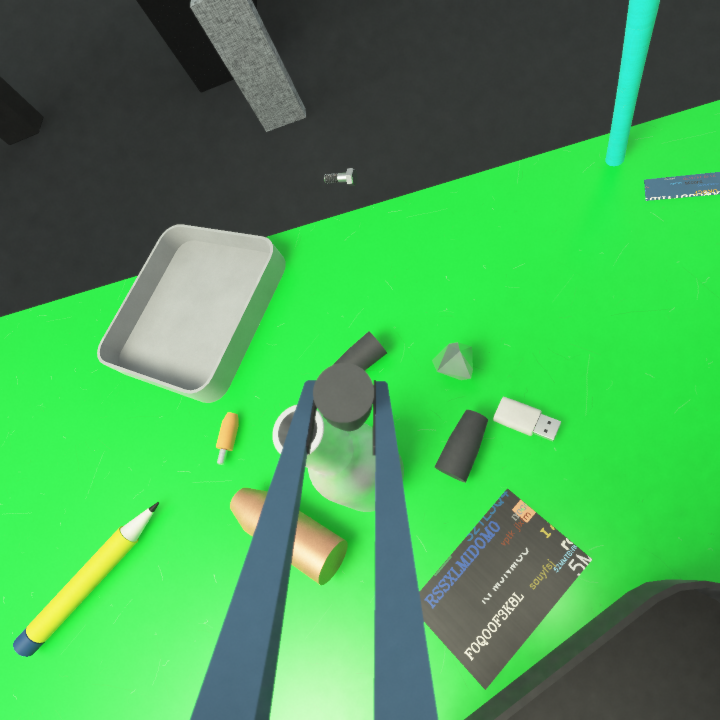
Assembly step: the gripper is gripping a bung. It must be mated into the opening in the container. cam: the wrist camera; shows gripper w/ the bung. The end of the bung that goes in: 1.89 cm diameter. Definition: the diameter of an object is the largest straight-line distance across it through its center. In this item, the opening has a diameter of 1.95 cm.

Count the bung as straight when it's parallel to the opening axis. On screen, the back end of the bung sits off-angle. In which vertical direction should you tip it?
Up
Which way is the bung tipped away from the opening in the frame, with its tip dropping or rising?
rising
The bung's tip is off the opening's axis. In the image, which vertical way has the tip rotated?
Up
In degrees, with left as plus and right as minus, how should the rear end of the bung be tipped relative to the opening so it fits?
+17°
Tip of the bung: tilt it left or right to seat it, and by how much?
Right by 17°
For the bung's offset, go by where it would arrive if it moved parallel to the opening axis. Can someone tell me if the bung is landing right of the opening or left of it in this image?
It's landing right of it.
